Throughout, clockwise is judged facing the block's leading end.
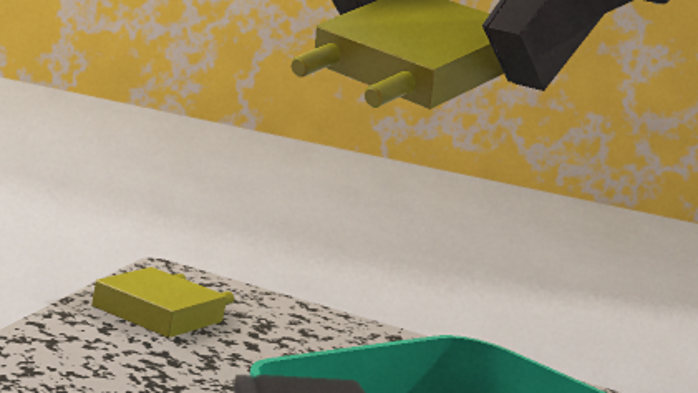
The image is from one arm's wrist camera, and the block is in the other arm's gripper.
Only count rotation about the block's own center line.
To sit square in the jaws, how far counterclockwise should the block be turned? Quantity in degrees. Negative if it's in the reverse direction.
6

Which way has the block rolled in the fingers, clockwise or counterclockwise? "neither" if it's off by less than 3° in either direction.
Clockwise
